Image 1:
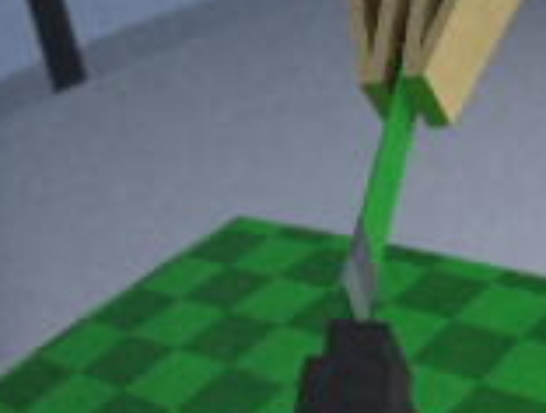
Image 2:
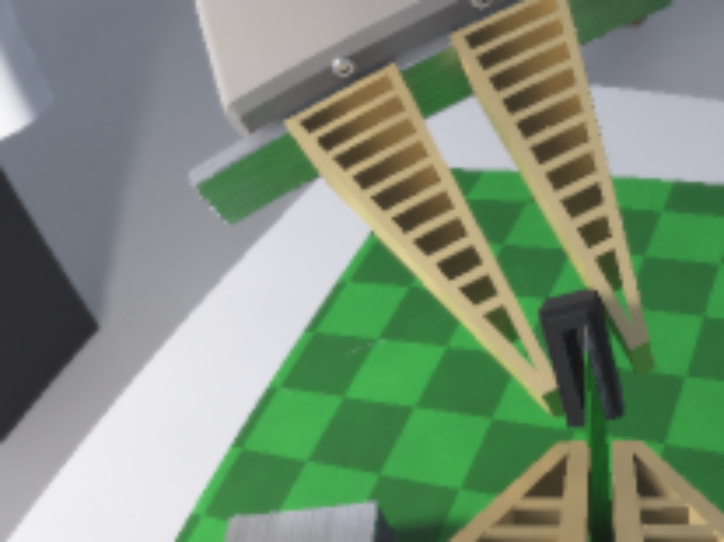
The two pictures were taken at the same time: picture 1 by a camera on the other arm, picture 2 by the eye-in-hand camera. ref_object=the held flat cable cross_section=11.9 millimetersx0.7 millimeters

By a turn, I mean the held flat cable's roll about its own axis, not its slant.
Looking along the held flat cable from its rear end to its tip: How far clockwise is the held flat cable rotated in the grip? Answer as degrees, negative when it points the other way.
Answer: -13

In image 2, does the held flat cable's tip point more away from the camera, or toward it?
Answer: Away

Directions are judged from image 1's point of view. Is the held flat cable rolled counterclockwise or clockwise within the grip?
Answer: Clockwise

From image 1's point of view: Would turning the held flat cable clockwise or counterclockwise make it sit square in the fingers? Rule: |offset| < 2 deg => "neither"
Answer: Counterclockwise
